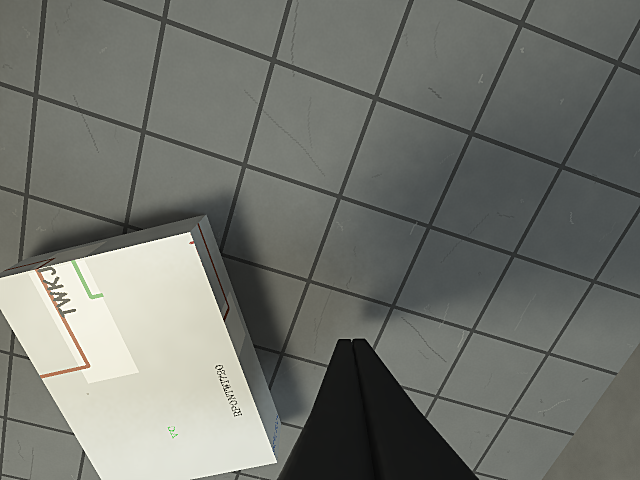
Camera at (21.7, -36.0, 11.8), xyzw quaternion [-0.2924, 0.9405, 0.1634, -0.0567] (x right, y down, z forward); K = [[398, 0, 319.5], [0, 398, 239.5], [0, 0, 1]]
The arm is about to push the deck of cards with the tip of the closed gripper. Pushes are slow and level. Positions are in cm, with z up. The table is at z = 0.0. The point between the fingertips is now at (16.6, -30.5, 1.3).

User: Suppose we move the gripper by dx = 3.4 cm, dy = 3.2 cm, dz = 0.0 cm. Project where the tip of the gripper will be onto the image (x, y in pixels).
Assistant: (204, 365)

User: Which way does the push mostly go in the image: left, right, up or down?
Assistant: left

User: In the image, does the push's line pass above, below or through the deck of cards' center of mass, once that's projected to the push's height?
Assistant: Through it

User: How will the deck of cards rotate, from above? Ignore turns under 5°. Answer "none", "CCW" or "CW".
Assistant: none

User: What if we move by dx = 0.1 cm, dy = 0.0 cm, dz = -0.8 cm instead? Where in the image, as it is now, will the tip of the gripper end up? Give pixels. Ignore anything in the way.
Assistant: (347, 330)

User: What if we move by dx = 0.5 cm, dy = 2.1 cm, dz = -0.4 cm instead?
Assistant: (300, 377)

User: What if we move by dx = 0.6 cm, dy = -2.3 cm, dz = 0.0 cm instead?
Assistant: (380, 280)
